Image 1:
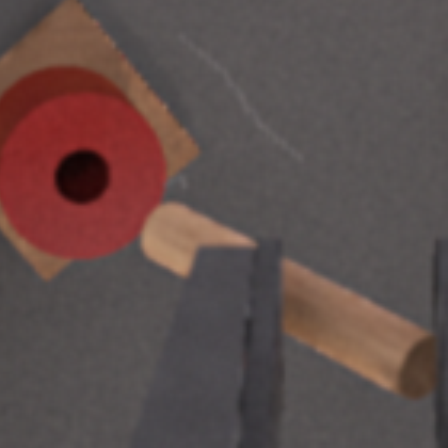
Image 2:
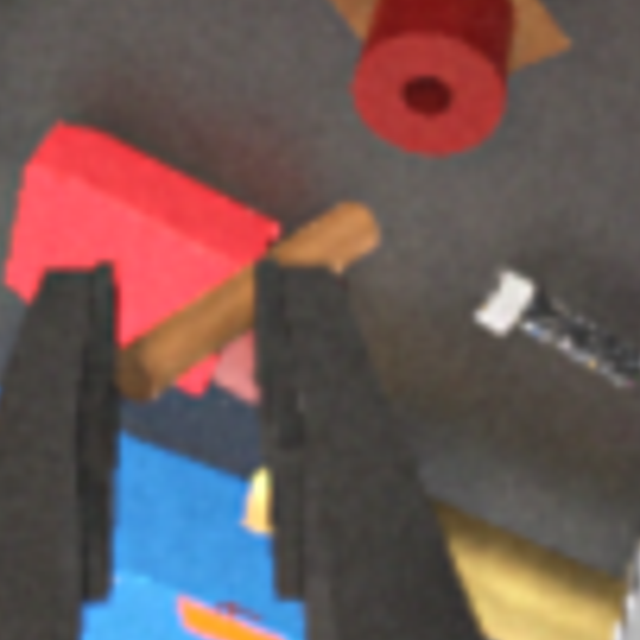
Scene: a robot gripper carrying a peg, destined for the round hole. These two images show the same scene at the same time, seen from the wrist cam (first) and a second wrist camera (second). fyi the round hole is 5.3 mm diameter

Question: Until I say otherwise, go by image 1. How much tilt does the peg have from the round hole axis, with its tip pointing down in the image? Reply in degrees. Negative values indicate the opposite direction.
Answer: -8
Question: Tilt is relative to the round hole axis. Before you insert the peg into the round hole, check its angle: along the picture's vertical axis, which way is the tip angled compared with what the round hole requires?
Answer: Up
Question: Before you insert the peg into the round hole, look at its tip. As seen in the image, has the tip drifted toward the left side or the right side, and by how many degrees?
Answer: The left side, 28 degrees
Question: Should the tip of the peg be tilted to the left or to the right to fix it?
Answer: The tip should be tilted to the right.
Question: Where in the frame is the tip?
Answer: [165, 231]
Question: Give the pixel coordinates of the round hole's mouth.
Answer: [82, 176]
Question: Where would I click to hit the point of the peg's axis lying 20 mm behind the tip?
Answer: [328, 317]
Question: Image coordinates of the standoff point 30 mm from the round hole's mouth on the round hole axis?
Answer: [134, 263]
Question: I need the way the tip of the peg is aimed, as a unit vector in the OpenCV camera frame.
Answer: [-0.68, -0.22, 0.70]
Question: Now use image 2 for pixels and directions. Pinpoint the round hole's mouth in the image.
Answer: [427, 96]
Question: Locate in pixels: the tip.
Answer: [356, 226]
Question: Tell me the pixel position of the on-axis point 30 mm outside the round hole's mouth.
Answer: [384, 298]
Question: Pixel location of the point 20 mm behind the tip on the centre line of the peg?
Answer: [214, 320]
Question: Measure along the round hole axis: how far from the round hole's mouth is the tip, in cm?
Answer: 2.13 cm
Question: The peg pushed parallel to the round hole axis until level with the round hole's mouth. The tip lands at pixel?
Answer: [389, 91]
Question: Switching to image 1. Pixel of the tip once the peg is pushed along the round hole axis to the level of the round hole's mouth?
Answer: [125, 173]
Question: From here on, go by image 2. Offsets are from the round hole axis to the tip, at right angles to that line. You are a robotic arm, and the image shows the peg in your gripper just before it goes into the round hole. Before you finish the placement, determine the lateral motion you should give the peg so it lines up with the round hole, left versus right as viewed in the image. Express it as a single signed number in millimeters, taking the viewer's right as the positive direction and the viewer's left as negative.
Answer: +3.9 mm
